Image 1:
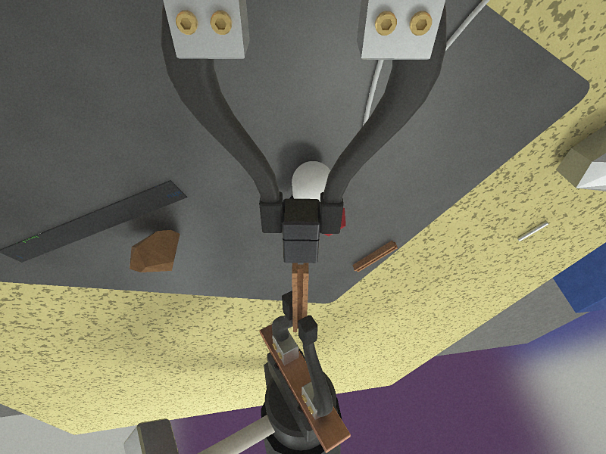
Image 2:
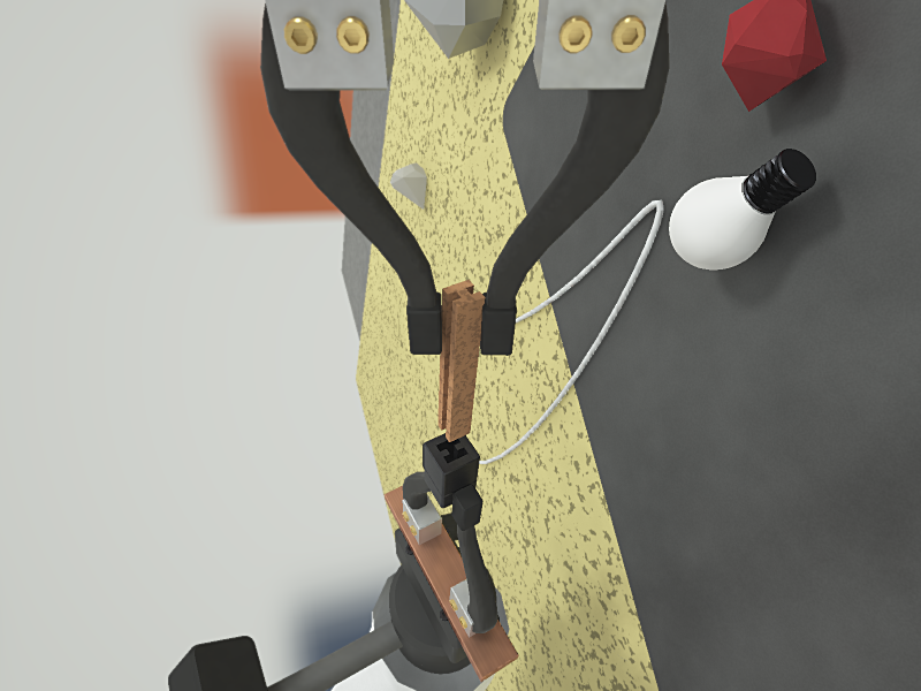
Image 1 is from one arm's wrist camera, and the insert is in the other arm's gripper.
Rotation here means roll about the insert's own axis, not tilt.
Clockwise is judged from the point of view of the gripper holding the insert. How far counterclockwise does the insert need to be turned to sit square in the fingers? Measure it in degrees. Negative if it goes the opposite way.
-31
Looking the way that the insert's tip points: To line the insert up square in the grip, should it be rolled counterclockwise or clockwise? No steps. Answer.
Clockwise
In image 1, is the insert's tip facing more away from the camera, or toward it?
Toward
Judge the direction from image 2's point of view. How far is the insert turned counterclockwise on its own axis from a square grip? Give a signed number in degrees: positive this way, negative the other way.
31
